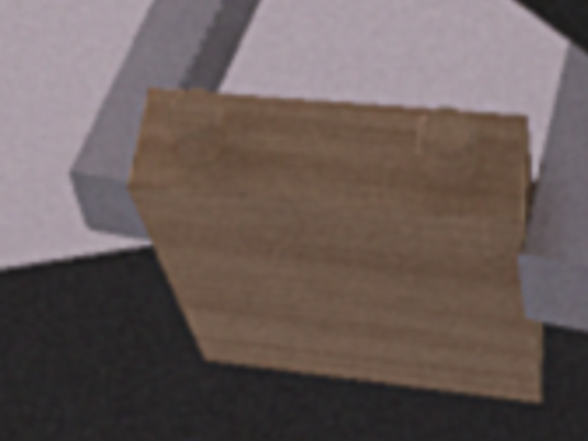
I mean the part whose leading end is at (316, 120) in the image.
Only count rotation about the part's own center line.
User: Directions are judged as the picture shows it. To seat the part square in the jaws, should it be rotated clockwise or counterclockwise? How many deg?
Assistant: 7° clockwise
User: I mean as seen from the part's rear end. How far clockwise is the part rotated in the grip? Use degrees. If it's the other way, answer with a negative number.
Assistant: 7
